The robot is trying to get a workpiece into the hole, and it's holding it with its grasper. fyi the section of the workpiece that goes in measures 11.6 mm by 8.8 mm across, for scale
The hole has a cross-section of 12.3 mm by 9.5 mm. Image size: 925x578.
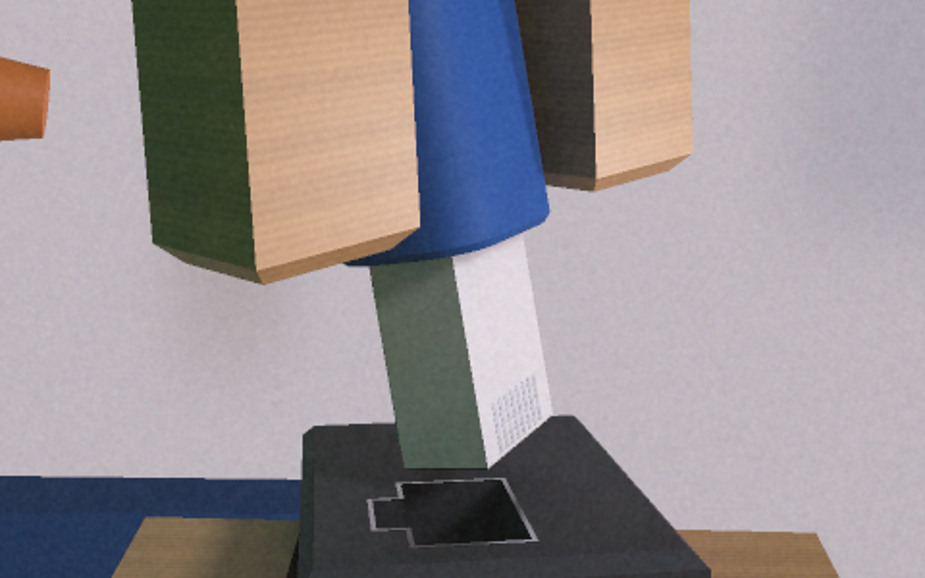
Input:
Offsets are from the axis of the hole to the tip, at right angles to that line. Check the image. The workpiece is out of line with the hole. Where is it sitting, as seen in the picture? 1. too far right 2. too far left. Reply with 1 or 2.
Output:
1
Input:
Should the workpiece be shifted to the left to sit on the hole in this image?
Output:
Yes
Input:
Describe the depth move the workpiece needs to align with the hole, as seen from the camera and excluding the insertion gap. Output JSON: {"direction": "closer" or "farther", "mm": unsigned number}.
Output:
{"direction": "closer", "mm": 7.3}
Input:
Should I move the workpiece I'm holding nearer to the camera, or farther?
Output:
I should move it nearer.
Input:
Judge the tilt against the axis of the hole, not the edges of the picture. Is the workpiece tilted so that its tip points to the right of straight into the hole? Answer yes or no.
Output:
yes
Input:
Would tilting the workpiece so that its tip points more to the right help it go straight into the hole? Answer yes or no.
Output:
no
